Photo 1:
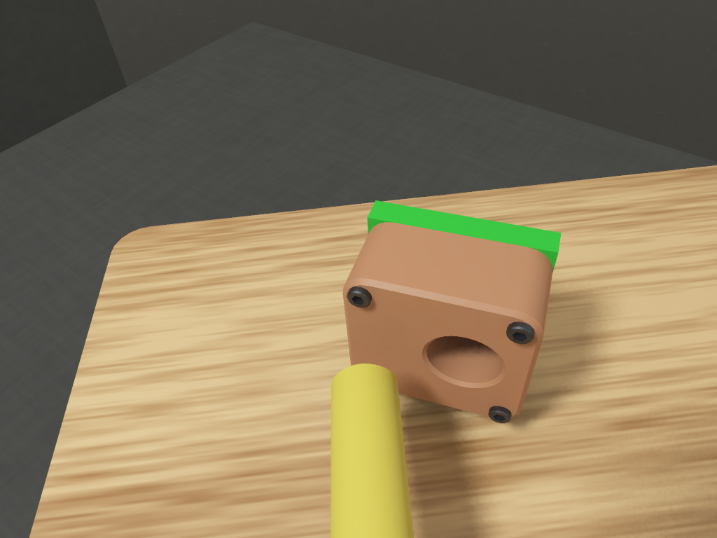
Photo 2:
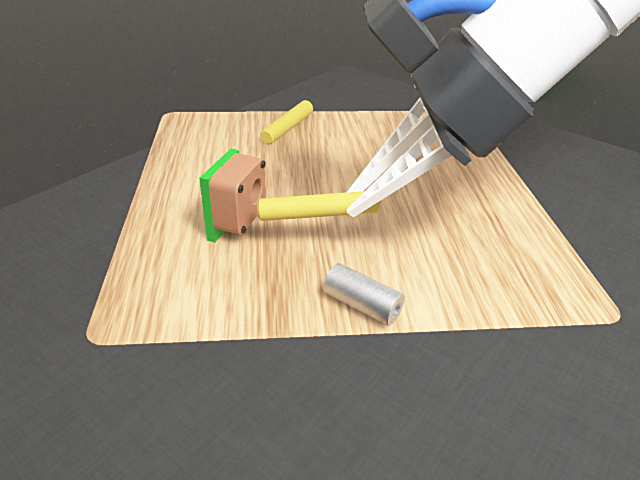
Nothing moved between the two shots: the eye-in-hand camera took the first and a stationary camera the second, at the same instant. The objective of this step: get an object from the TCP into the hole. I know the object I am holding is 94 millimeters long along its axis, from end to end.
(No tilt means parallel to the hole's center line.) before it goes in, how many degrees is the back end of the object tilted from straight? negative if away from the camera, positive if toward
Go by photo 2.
-13.7°
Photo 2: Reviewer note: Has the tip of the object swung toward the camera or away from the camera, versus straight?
The tip has swung 13.7° toward the camera.
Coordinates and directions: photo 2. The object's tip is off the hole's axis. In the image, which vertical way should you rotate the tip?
Up
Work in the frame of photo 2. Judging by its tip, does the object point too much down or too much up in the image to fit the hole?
down
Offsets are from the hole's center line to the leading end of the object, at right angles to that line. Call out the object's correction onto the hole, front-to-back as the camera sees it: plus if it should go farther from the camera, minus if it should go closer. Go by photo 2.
+19 mm
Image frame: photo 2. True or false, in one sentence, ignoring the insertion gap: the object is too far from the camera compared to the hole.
False, it is not too far from the camera.
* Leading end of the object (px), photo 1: (364, 380)
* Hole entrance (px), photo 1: (462, 363)
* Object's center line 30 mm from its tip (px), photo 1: (369, 486)
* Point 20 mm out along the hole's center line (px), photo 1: (446, 428)
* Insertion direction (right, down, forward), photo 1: [0.32, -0.70, 0.64]
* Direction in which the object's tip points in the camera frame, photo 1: [-0.03, -0.65, 0.76]
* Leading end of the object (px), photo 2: (258, 210)
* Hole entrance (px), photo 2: (256, 191)
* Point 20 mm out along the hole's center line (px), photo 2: (279, 196)
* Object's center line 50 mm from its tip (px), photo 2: (322, 205)
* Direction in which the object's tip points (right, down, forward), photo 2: [-1.00, 0.07, 0.02]
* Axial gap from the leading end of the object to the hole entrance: 1.3 cm
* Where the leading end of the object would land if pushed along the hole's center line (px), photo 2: (243, 206)
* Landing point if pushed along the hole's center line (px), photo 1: (378, 342)
